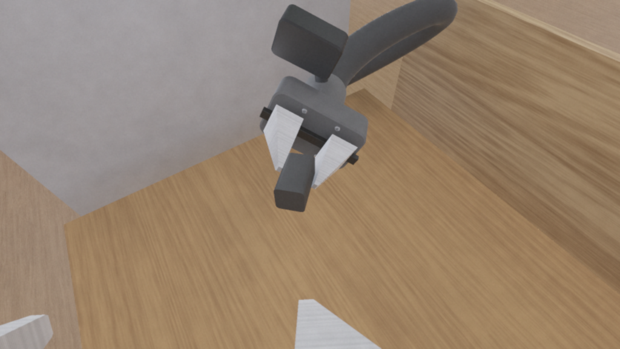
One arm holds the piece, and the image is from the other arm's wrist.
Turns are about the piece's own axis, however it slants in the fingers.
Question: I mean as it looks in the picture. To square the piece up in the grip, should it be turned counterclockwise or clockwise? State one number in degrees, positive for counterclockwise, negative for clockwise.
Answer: -27

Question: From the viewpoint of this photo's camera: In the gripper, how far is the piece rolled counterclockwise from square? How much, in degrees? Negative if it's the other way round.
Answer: 27

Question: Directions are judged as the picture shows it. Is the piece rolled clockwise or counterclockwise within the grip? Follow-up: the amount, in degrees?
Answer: counterclockwise, 27°

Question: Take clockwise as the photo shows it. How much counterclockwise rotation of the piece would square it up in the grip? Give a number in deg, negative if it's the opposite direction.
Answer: -27
